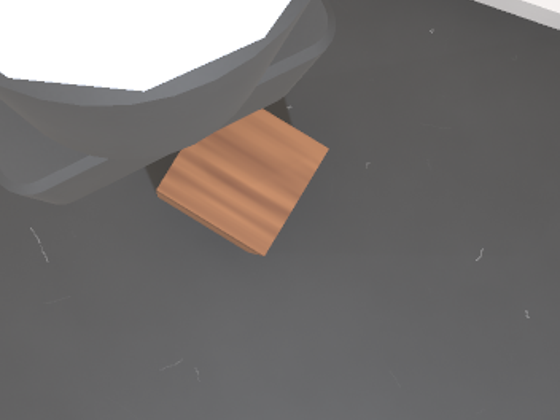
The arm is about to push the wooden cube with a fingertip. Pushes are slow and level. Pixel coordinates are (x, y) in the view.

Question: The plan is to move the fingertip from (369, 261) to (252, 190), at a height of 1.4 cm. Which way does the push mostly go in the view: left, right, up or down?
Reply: left

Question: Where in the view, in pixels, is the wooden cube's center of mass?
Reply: (235, 174)

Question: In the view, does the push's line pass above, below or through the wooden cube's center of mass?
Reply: Through it

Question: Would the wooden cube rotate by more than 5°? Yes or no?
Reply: No
